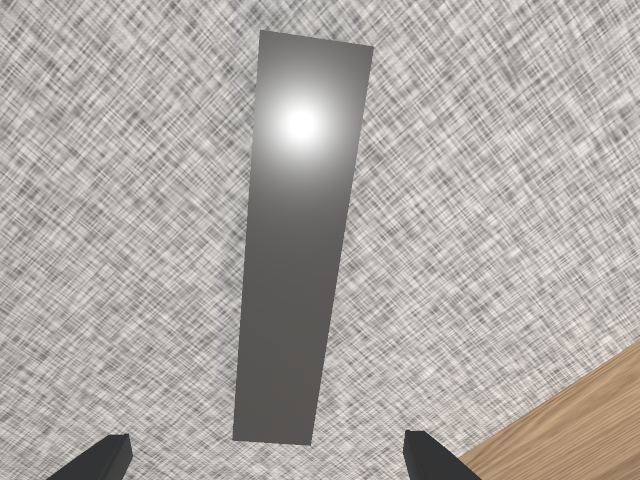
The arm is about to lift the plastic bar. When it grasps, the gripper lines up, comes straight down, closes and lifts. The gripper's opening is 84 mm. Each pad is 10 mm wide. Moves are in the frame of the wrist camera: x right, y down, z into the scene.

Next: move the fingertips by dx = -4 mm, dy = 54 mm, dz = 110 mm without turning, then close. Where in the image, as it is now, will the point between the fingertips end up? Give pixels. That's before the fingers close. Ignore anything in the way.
(287, 439)

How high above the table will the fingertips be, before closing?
6 mm

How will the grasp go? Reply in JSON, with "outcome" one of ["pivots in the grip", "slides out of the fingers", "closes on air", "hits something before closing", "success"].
{"outcome": "slides out of the fingers"}
